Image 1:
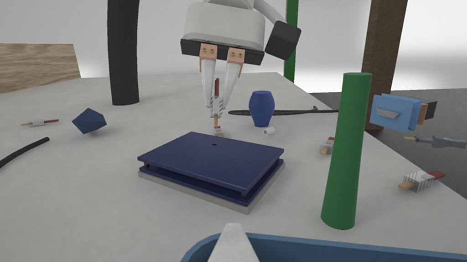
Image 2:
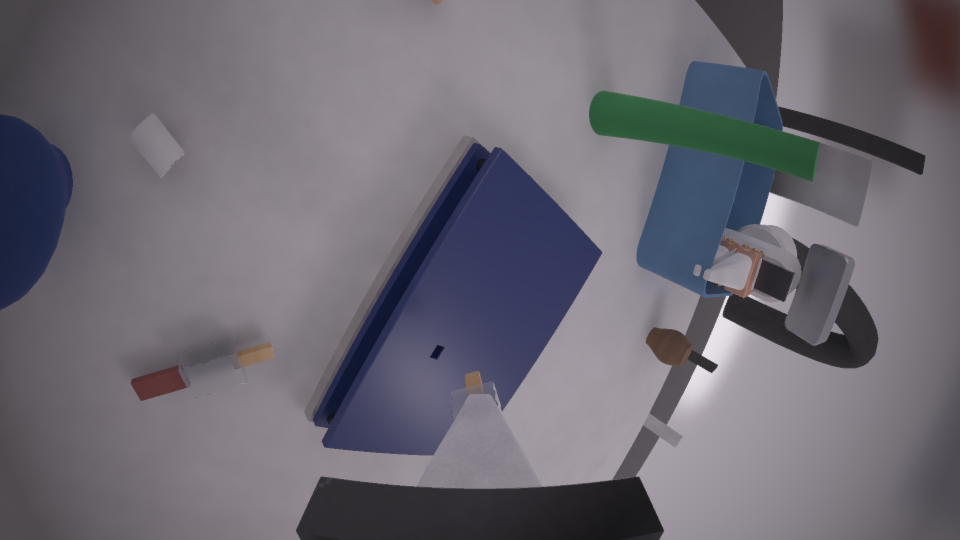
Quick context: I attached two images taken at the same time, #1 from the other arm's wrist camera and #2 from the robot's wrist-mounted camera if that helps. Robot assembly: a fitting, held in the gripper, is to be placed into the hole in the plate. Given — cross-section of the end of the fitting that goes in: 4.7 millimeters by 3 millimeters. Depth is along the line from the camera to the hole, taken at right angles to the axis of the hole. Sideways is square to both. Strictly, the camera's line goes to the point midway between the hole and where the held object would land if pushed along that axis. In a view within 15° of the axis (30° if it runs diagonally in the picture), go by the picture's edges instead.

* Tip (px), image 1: [215, 127]
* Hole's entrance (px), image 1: [214, 144]
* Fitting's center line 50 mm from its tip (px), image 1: [216, 83]
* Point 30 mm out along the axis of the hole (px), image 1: [212, 118]
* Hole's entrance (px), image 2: [437, 352]
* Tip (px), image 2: [472, 375]
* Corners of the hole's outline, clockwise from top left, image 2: [437, 345], [444, 347], [437, 359], [430, 357]
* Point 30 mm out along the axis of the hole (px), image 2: [486, 402]
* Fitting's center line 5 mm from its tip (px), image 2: [474, 385]
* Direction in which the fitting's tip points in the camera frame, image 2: [-0.09, -0.34, 0.93]
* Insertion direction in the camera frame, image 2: [-0.58, -0.37, 0.72]
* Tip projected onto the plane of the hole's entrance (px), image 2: [442, 345]
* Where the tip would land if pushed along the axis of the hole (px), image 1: [216, 145]
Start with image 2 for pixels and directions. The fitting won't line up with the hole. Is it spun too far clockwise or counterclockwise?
It's spun 38° too far clockwise.
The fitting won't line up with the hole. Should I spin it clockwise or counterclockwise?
Spin it 38° counterclockwise.
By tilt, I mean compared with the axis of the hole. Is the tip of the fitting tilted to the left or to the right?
The tip is tilted to the right.
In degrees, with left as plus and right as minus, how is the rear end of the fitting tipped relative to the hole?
+22°
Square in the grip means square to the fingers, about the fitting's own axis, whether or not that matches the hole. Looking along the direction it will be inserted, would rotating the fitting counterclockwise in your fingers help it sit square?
No
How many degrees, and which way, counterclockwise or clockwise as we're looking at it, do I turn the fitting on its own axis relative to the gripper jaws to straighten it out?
15 degrees clockwise
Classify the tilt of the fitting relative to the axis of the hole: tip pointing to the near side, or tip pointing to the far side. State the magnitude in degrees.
Far side, 22°
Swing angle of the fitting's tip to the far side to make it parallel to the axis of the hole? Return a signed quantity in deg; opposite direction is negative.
-22
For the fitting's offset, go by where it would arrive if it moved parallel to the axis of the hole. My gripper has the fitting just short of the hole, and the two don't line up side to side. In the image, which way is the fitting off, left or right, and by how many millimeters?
Right, 3.1 mm
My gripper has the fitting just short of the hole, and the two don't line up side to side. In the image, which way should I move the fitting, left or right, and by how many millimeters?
Left, 3.1 mm
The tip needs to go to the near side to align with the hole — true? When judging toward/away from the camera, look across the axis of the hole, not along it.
No
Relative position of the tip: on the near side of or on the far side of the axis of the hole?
Near side
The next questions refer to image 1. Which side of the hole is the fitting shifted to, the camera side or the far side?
The camera side, 2.0 mm.
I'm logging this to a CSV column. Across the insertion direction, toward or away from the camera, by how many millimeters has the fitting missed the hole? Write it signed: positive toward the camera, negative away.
2.0
